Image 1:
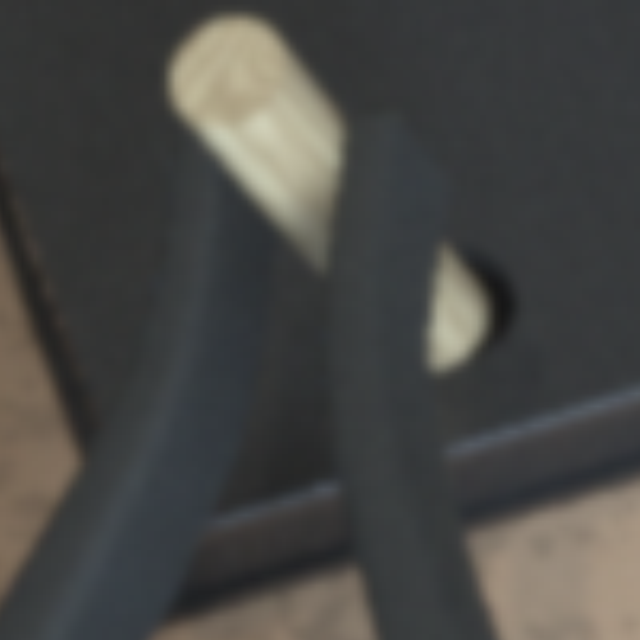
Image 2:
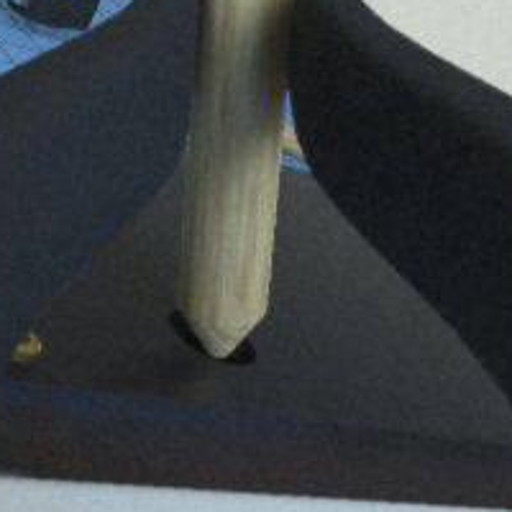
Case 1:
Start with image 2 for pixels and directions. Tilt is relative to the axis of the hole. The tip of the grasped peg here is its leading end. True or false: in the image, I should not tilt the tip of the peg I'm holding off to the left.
False
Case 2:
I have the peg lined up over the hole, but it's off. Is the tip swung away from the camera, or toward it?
Away from the camera.
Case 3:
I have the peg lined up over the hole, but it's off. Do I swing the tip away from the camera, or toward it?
Toward the camera.
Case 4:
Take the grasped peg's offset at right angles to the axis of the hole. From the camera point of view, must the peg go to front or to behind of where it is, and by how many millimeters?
To behind, 4.7 mm
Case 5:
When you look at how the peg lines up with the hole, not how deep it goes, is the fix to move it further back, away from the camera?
Yes
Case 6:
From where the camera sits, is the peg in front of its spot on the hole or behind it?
in front
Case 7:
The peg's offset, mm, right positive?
1.4 mm
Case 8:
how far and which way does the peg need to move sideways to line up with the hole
1.4 mm left
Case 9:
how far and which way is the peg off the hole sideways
1.4 mm right
